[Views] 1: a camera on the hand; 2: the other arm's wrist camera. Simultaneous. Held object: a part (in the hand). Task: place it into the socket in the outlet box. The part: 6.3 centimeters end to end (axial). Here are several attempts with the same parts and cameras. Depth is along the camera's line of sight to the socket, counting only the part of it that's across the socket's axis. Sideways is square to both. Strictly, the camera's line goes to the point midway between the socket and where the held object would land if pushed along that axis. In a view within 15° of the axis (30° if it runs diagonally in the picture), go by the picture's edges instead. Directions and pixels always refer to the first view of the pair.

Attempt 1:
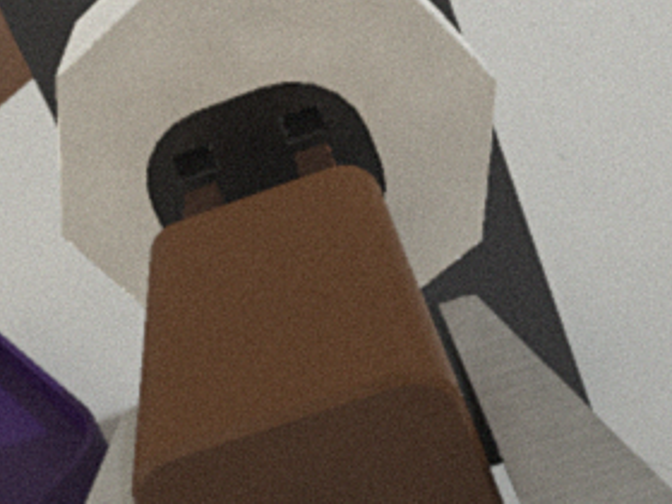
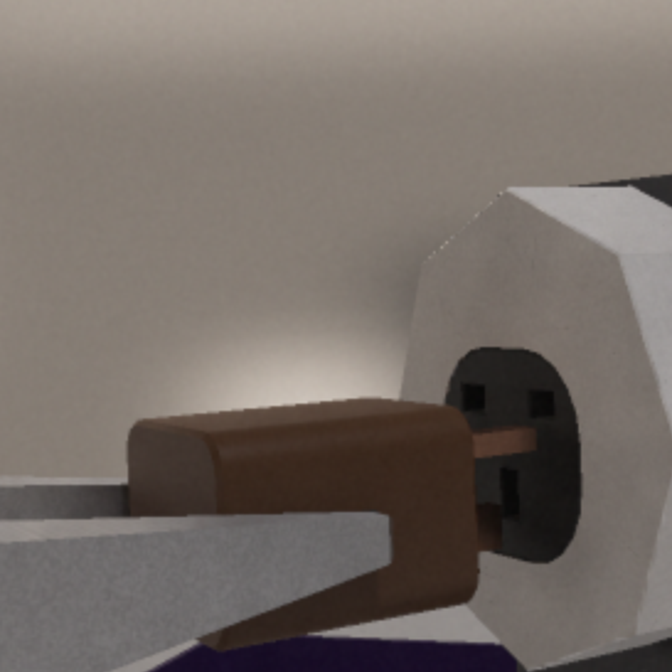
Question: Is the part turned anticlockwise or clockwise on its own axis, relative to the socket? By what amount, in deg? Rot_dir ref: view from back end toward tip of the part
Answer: 0 deg
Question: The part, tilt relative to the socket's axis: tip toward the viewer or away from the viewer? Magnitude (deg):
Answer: 0 deg
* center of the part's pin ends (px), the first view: (276, 217)
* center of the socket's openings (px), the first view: (266, 185)

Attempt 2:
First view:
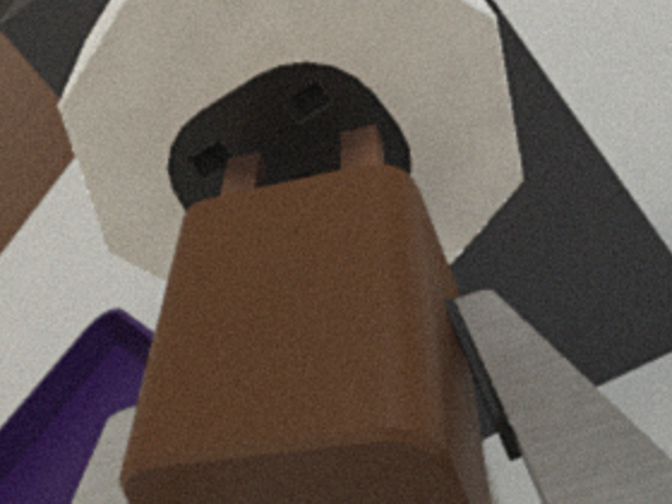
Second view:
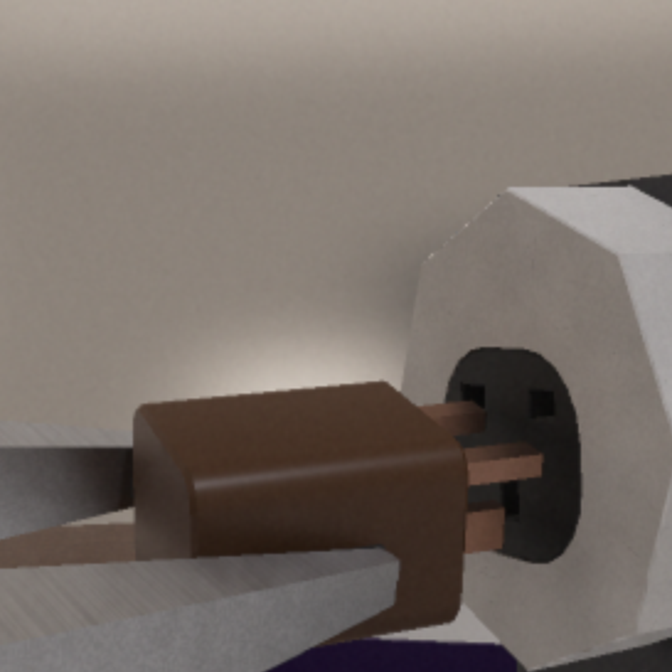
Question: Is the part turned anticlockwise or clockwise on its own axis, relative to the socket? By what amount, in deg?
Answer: clockwise, 15 deg
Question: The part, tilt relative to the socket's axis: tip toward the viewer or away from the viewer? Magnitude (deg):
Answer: toward, 5 deg
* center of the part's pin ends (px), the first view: (321, 189)
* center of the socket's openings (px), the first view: (288, 168)

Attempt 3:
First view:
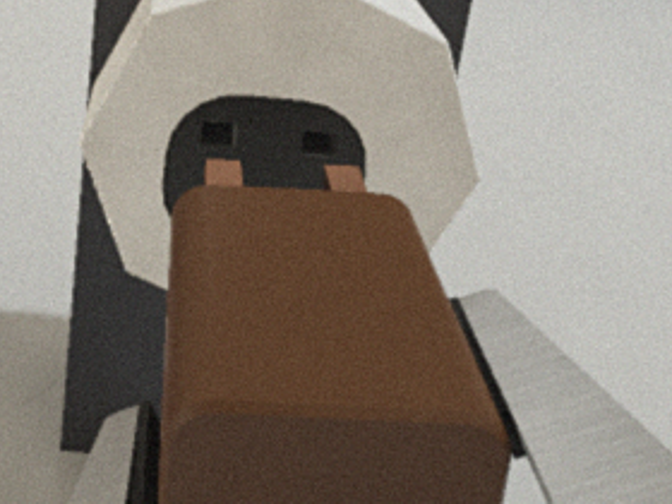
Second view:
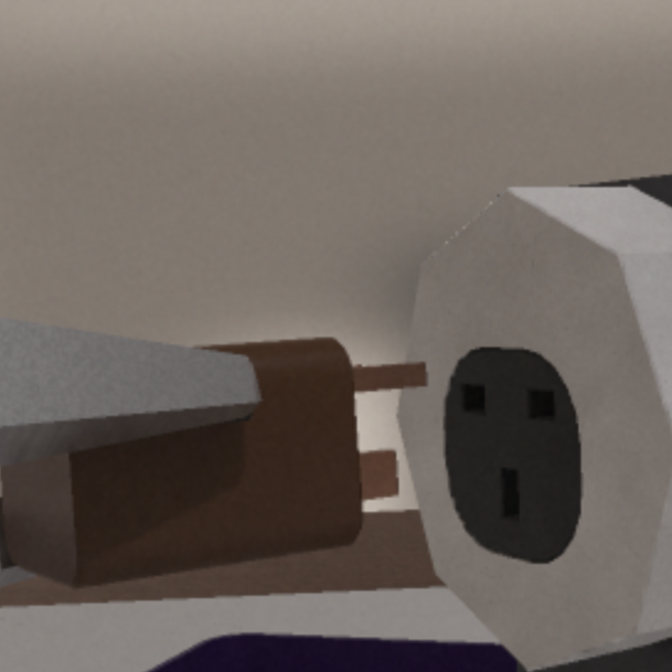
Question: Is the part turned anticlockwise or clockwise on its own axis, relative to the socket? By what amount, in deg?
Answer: anticlockwise, 3 deg
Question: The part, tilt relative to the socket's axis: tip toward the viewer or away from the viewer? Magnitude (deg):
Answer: 0 deg
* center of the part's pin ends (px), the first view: (277, 215)
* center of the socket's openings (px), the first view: (263, 178)

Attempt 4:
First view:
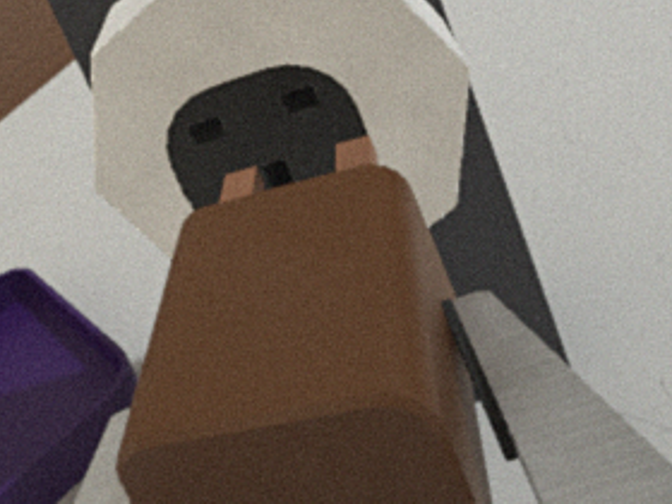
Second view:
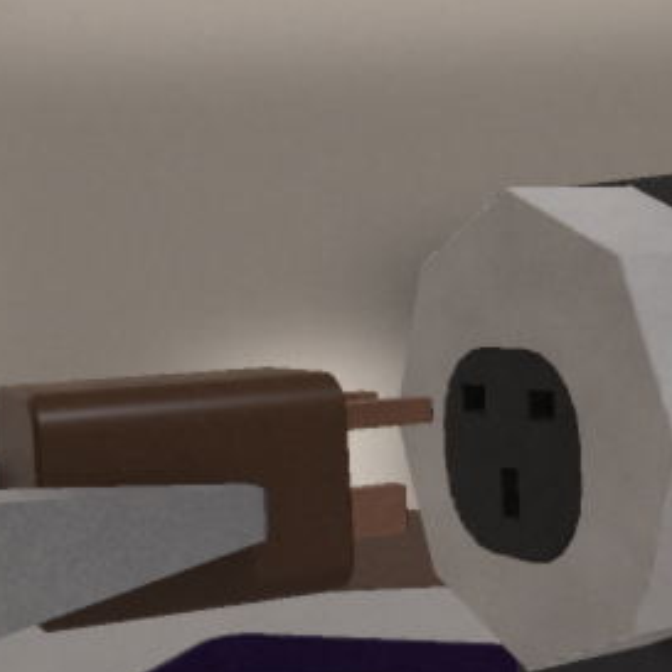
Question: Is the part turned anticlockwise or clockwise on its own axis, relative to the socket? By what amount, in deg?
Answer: anticlockwise, 1 deg
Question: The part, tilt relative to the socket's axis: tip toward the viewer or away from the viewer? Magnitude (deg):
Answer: toward, 2 deg
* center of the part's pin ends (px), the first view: (318, 205)
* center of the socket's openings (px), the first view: (268, 152)

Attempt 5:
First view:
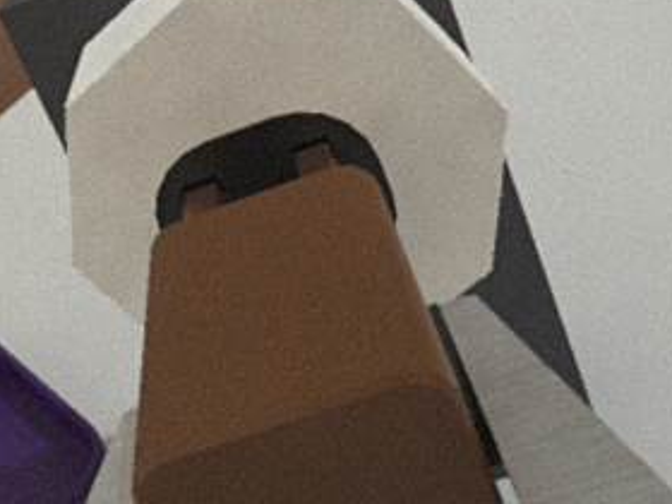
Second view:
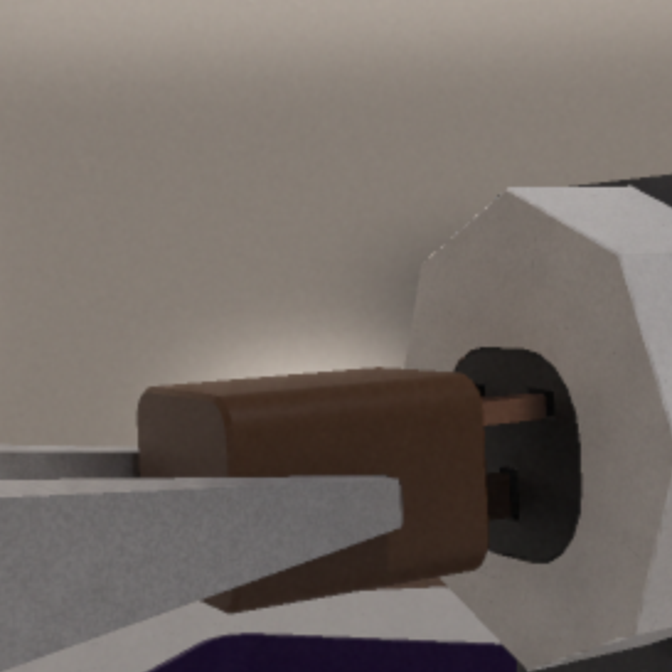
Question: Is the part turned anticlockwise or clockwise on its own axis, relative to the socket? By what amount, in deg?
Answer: 0 deg
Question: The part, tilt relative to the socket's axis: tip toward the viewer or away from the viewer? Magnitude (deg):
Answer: 0 deg
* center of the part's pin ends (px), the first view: (276, 217)
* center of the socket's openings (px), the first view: (276, 215)

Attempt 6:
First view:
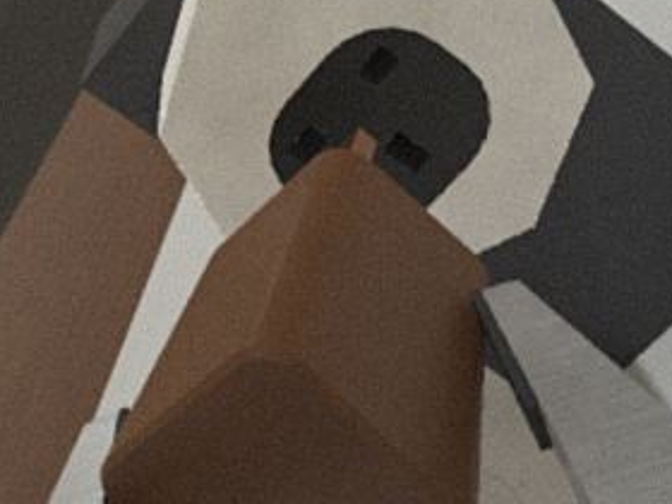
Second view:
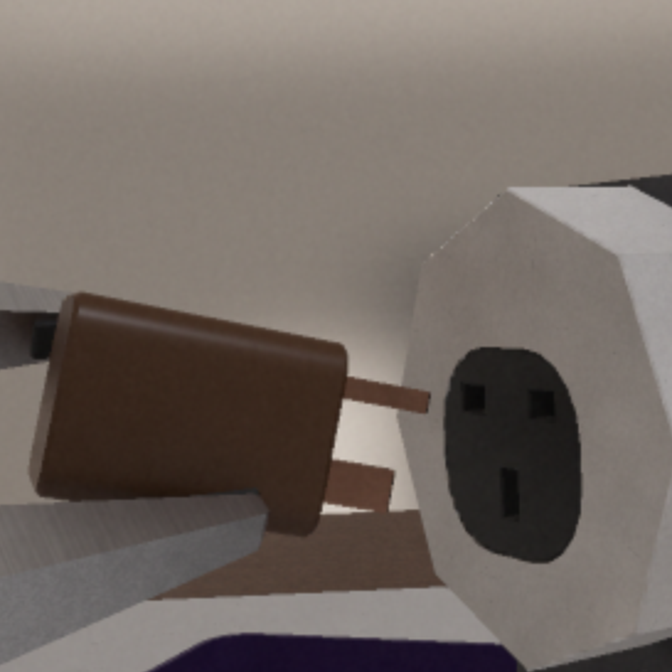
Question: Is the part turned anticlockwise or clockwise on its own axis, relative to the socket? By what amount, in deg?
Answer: 0 deg
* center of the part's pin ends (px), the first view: (357, 213)
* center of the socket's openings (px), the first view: (379, 132)
